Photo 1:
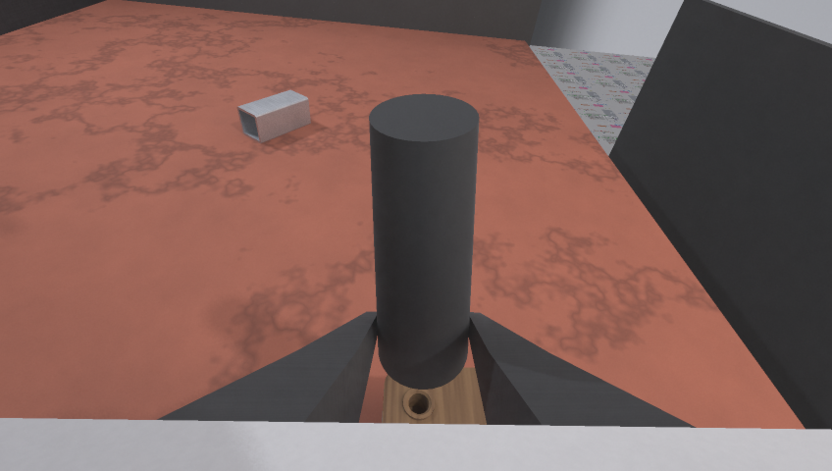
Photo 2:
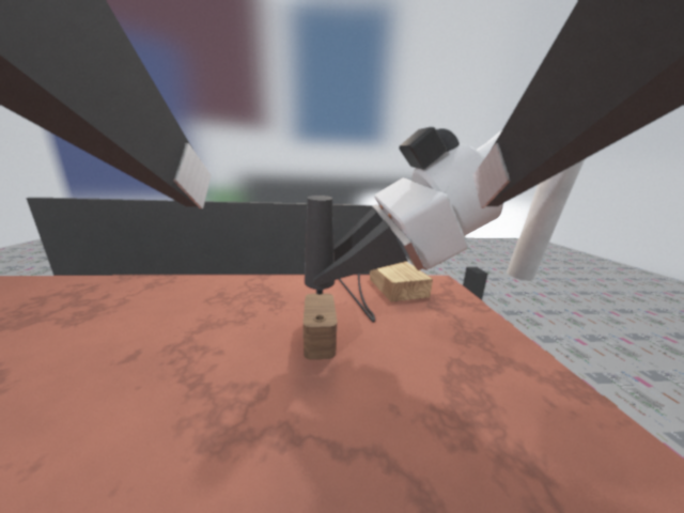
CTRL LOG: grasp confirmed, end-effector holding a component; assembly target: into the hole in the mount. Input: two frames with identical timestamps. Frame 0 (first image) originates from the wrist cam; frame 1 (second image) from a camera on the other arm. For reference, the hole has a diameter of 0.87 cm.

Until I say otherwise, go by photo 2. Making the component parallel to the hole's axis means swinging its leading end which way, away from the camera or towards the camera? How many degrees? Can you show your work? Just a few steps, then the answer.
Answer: If it were straight, the component would be seen about 63° from end-on
It's seen about 58° from end-on
Its back end leans 63 - 58 = 5° towards the camera, so its leading end points away from the camera
Answer: towards, 5 deg

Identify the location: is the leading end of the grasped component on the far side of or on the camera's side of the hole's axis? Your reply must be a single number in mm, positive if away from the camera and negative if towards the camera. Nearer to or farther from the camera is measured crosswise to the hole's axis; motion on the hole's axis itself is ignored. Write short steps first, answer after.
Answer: Photo 2: leading end at (319, 292), hole at (319, 317)
Photo 1: leading end at (422, 365), hole at (419, 402)
Let g be the gap along the axis, d the offset away from photo 2's camera, and s the offset to the right in photo 2
s ≈ -0.1 mm
In photo 2 it looks 24.3 mm out along the axis: 0.85 g + 0.53 d = 24.3
In photo 1 it looks -1.4 mm across the axis (right is positive): 0.98 d + 0.2 s = -1.4
Solving: g = 29.5 mm, d = -1.4 mm
Answer: -1.4

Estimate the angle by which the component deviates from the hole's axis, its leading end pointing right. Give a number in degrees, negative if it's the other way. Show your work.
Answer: Leading end at (319, 292)
50 mm back along its center line: (319, 247)
If it were straight, that would be at (319, 245)
The difference has a component of 0.0 px left
At about 1.06 px/mm, that's 0.0 / 1.06 = 0.0 mm
Its back end leans asin(0.0 / 50) = 0° that way
Answer: 0
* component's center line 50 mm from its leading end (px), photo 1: (423, 273)
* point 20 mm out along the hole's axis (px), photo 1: (423, 379)
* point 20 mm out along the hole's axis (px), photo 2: (319, 300)
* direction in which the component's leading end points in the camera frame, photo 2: [-0.04, 0.91, 0.40]
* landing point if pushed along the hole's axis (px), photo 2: (319, 318)
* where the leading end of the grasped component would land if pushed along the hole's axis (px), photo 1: (415, 402)

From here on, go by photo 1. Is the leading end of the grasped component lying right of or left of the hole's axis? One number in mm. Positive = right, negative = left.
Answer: -1.4
